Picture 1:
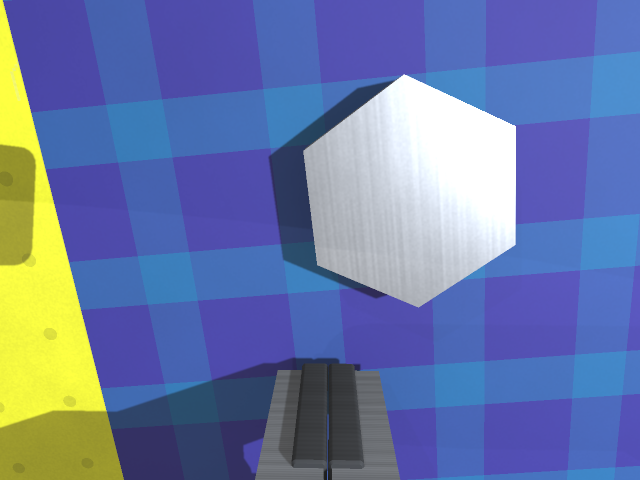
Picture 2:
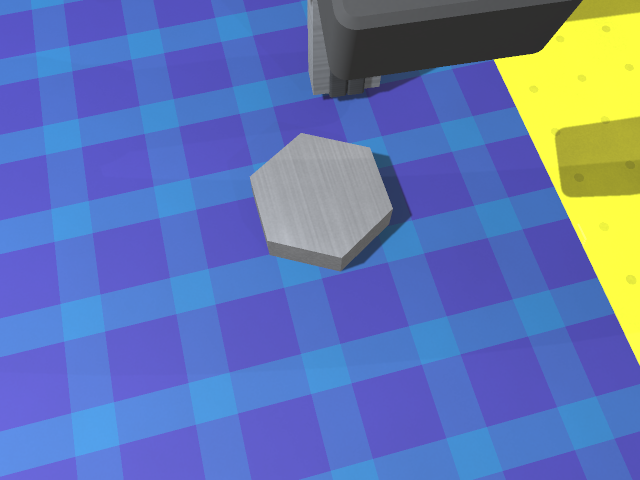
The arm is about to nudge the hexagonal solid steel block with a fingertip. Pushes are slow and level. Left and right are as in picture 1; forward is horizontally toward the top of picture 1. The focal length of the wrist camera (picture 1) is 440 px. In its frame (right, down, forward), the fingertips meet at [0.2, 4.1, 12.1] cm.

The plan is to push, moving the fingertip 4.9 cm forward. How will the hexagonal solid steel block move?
It slides, and turns clockwise by about 15° (seen from above).
